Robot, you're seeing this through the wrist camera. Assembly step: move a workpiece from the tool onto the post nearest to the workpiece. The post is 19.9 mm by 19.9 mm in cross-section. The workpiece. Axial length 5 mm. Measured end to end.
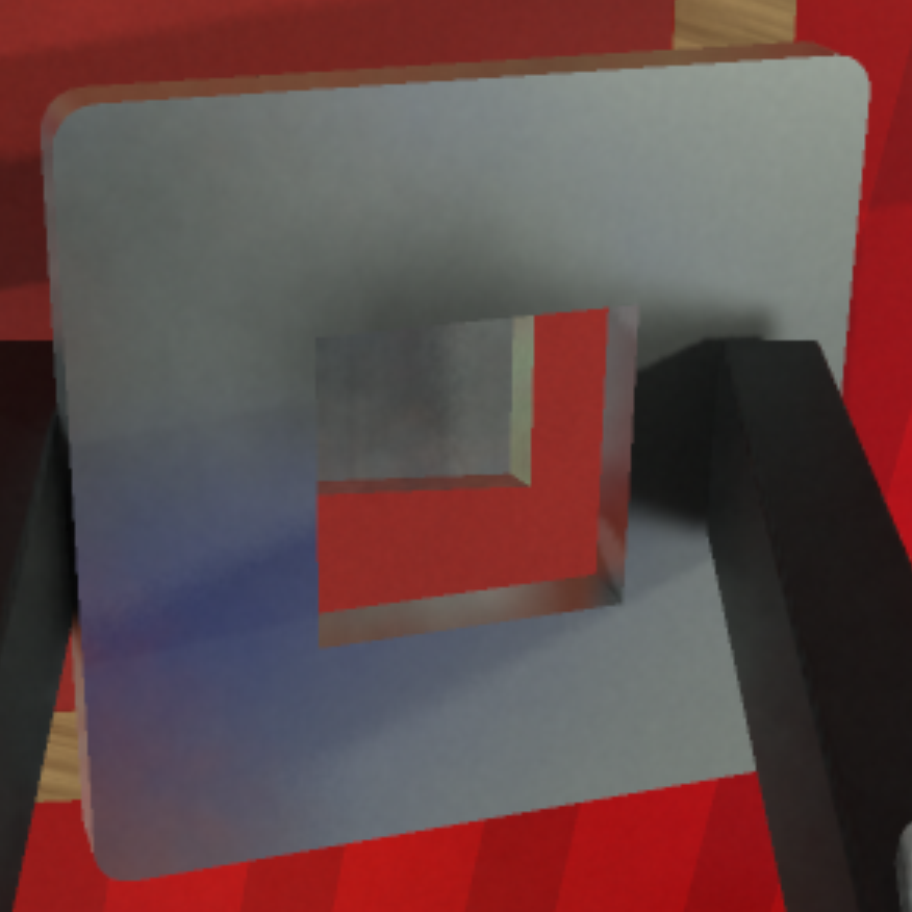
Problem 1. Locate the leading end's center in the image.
[453, 450]

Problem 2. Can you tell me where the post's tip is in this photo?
[410, 382]

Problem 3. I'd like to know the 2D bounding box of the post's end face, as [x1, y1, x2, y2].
[306, 280, 514, 481]

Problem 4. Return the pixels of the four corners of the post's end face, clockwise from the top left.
[306, 286], [514, 280], [510, 473], [309, 481]

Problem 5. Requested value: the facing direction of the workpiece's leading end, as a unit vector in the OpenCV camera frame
[-0.31, -0.36, 0.88]

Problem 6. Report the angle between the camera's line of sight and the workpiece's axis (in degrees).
30°

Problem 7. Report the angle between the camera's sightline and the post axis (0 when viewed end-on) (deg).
21°

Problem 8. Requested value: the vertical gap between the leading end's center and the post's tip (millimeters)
25.0 mm

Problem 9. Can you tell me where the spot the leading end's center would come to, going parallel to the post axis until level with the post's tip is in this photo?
[410, 331]

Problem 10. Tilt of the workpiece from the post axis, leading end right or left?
Left

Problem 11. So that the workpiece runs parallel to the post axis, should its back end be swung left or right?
Left

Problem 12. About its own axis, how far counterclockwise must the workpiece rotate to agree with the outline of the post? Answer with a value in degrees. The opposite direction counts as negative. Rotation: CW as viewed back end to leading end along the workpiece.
0

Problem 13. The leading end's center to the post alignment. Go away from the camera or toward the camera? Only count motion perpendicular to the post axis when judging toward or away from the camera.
Away

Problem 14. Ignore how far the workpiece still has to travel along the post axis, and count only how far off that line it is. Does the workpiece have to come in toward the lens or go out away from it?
out

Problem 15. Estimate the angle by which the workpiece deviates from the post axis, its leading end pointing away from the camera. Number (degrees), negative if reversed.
-5

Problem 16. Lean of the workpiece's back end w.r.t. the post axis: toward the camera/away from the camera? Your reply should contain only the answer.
Away

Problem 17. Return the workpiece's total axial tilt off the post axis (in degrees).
12°
